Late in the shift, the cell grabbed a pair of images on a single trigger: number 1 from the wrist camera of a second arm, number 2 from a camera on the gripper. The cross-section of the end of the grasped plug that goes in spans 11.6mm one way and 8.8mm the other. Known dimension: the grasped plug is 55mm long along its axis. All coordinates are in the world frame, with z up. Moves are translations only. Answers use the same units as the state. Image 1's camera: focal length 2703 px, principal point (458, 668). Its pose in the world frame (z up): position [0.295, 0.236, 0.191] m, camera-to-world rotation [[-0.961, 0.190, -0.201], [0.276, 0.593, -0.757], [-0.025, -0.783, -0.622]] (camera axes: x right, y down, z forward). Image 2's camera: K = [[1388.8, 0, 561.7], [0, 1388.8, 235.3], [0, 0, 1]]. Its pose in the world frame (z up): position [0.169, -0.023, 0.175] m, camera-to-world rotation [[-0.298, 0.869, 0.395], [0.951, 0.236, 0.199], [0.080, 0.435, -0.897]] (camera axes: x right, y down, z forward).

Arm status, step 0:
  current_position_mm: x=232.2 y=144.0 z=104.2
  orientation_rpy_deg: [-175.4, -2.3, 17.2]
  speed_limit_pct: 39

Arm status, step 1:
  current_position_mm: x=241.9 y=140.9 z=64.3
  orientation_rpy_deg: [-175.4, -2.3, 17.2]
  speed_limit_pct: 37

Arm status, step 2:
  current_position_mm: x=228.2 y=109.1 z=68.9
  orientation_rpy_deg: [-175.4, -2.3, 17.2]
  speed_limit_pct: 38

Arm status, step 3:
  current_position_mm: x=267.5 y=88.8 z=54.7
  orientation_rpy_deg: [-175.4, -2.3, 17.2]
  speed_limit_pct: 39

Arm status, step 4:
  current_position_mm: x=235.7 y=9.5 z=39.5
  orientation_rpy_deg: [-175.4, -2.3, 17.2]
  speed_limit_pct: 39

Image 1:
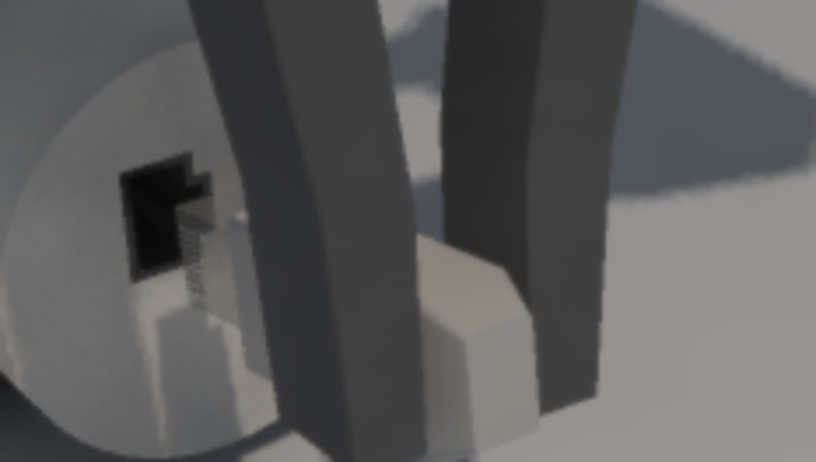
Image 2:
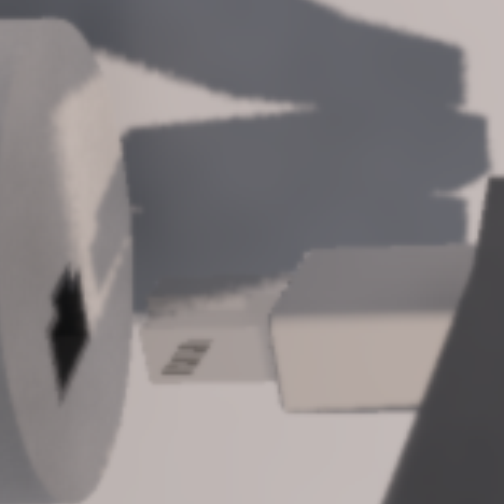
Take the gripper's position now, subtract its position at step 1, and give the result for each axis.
x=-6.2 y=-131.4 z=-24.8
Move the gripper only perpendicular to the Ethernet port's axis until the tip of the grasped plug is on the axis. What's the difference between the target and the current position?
x=0.3 y=0.1 z=-0.7
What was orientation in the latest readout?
[-175.4, -2.3, 17.2]
